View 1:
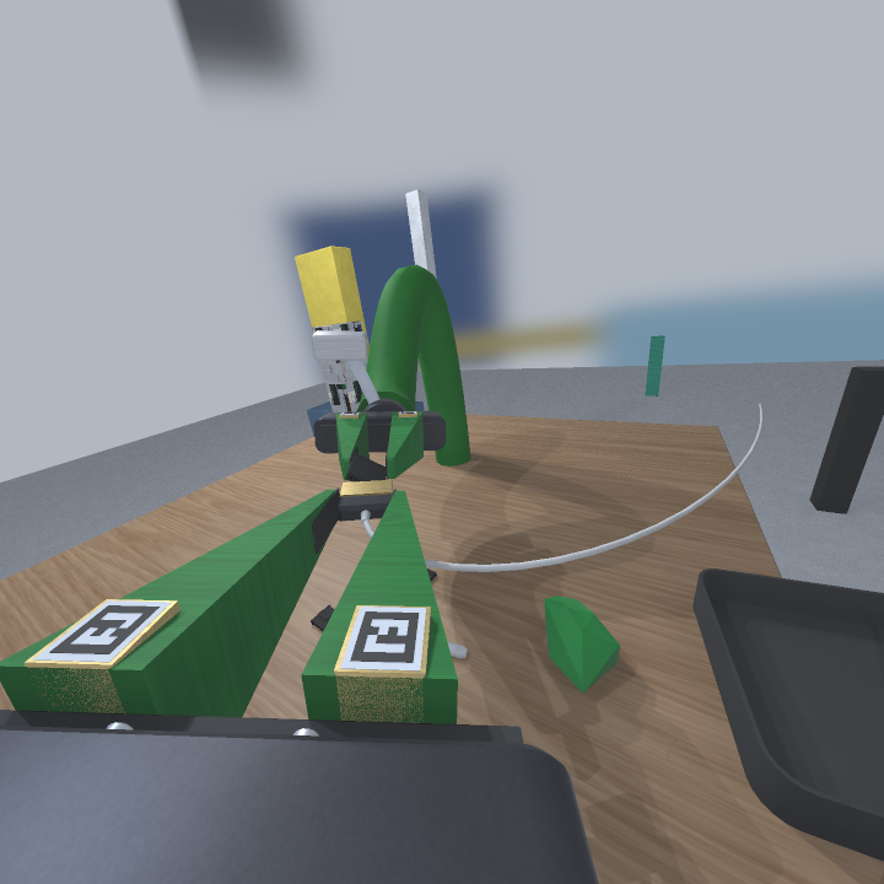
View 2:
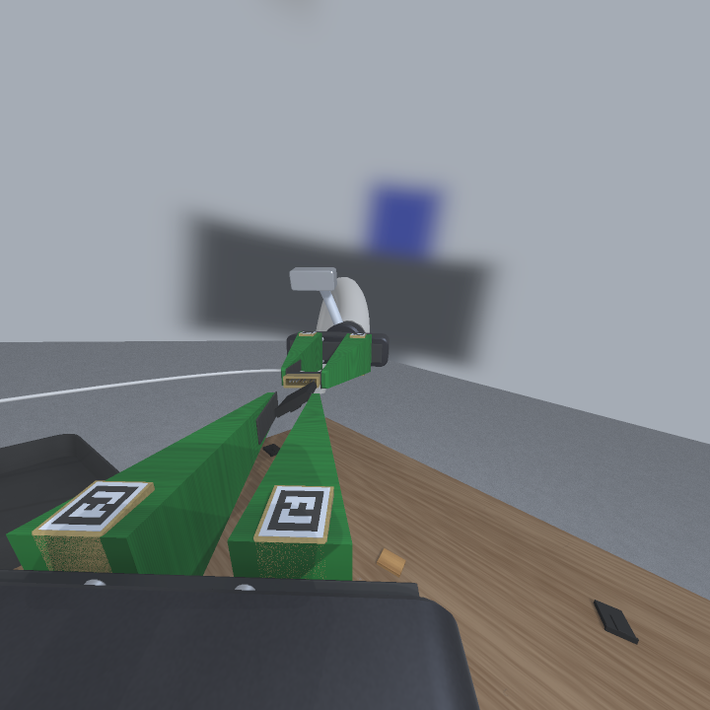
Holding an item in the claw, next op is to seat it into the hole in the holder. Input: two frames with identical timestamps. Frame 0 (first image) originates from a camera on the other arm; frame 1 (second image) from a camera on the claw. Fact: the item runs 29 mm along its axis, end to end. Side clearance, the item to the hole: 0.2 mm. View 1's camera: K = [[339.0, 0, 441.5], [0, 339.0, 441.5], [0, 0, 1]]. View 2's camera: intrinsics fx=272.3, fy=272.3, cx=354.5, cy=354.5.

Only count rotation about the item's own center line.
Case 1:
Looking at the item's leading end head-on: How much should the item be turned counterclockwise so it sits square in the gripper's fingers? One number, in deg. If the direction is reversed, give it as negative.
31

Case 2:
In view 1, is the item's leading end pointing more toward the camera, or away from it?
Toward

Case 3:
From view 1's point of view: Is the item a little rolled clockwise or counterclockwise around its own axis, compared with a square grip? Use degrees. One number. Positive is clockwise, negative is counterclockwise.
31

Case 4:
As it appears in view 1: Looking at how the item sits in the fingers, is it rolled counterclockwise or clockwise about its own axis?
Clockwise
